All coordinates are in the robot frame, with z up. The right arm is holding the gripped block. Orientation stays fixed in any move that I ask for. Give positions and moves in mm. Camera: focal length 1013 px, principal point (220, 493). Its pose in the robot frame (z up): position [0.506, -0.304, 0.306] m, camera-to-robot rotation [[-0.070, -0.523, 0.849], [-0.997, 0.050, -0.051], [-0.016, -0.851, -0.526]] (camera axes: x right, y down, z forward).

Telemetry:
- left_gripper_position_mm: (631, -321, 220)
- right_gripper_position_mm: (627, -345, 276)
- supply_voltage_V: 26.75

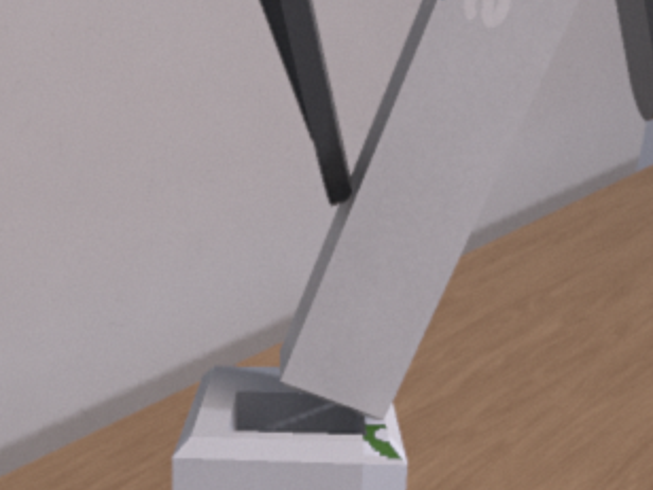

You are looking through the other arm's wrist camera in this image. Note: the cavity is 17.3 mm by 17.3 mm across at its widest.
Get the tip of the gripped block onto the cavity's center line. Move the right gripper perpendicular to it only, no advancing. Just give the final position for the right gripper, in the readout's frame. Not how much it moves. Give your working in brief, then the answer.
Now at (627, -345, 276)
Move by (-1, 4, 0)
x: 627 - 1 = 626
y: -345 + 4 = -341
z: 276 + 0 = 276
=> (626, -341, 276)

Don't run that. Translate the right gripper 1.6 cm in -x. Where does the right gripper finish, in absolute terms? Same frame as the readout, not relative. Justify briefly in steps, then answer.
Now at (627, -345, 276)
Move by (-16, 0, 0)
x: 627 - 16 = 611
y: -345 + 0 = -345
z: 276 + 0 = 276
=> (611, -345, 276)
